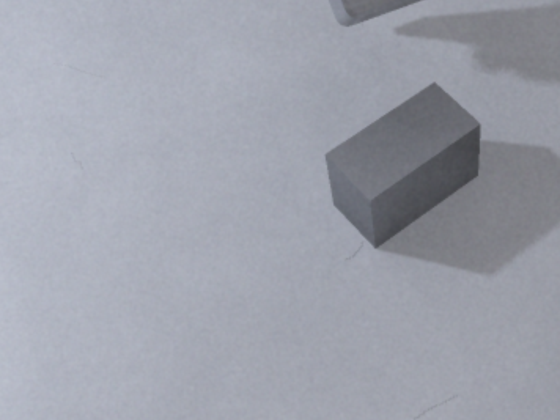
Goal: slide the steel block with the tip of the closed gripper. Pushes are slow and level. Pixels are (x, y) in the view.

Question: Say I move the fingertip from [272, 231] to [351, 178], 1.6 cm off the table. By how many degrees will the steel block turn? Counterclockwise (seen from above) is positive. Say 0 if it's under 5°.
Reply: -16
